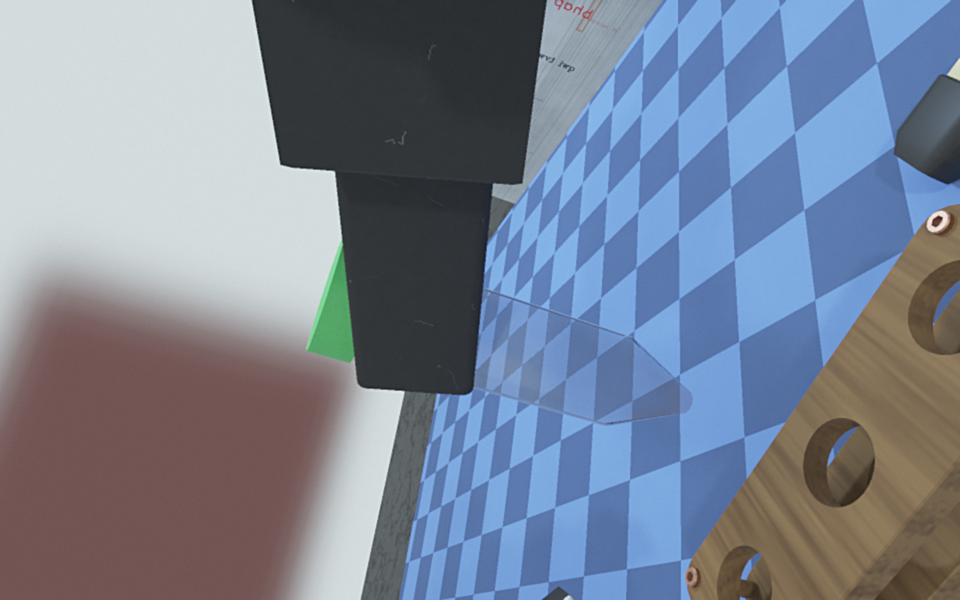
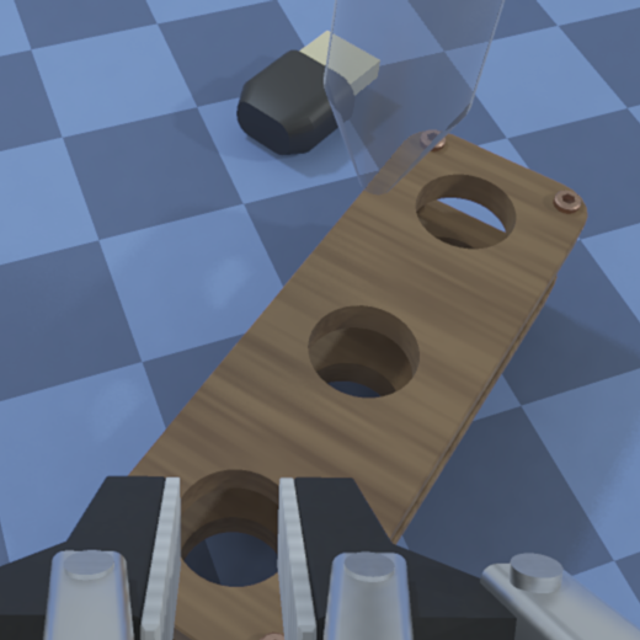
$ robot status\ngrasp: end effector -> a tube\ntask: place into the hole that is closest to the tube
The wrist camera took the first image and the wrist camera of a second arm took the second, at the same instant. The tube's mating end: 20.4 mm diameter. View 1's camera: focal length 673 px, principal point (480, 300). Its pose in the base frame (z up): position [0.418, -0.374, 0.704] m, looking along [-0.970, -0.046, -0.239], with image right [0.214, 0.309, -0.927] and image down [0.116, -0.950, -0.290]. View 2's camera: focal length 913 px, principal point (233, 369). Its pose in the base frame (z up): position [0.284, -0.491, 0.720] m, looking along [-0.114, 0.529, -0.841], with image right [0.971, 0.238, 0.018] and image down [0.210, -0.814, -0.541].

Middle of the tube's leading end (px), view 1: (685, 402)
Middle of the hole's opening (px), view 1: (836, 461)
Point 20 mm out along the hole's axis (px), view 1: (766, 441)
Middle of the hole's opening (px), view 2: (363, 350)
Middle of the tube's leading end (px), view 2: (376, 182)
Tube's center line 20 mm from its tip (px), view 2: (400, 75)
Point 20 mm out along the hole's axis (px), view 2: (380, 284)
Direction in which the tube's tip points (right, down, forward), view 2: [-0.03, 0.55, 0.84]
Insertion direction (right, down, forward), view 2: [-0.02, 0.54, 0.84]
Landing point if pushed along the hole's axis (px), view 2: (344, 333)
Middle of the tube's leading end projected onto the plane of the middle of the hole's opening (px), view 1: (828, 444)
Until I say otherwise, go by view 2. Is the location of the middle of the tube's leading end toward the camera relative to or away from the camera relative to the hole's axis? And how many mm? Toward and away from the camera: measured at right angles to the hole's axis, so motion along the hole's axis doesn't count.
Away, 2.9 mm
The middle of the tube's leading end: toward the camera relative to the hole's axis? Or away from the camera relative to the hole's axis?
Away
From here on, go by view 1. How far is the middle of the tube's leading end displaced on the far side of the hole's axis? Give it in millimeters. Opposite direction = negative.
3.8
